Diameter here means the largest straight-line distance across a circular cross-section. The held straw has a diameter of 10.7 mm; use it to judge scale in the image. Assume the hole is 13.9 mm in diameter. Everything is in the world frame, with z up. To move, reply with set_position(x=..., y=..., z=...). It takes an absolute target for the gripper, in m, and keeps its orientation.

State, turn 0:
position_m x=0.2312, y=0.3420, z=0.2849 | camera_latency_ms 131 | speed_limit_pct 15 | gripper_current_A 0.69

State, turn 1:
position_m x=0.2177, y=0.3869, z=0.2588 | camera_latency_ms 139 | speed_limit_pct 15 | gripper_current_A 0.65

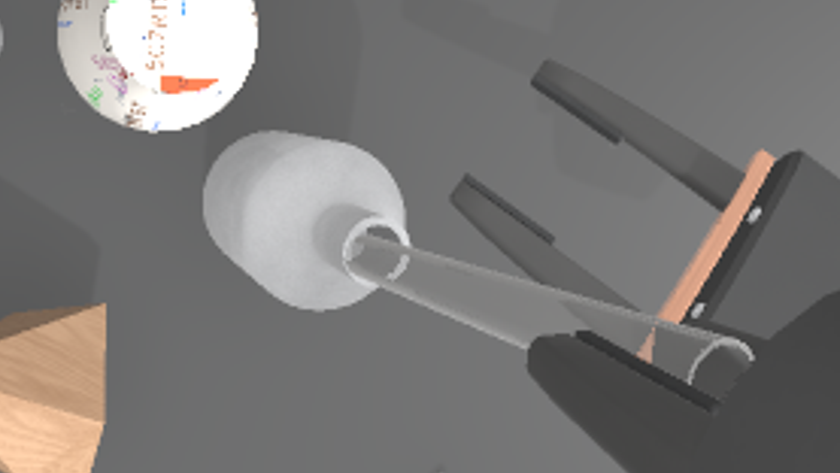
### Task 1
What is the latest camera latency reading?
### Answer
139 ms

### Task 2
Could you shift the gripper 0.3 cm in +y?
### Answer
set_position(x=0.2177, y=0.3899, z=0.2588)

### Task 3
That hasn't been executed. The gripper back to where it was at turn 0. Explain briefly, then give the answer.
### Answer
Now at x=0.2177, y=0.3869, z=0.2588
Move by x=0.0135, y=-0.0449, z=0.0261
x: 0.2177 + 0.0135 = 0.2312
y: 0.3869 - 0.0449 = 0.3420
z: 0.2588 + 0.0261 = 0.2849
Final answer: set_position(x=0.2312, y=0.3420, z=0.2849)
